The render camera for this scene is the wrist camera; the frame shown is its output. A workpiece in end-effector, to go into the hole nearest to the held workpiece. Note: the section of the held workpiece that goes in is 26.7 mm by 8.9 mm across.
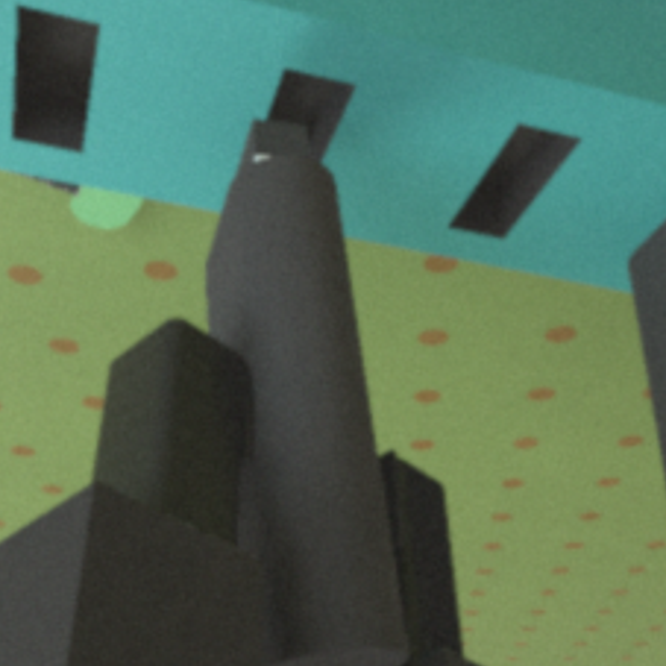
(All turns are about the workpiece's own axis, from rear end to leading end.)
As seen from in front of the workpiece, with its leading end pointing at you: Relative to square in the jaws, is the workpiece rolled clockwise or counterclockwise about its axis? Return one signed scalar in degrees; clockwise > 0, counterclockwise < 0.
31
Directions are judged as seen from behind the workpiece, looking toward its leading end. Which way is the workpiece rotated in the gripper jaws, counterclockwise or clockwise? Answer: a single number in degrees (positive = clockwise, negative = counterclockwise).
-31
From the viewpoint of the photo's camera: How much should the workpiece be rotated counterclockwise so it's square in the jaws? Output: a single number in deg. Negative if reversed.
-31
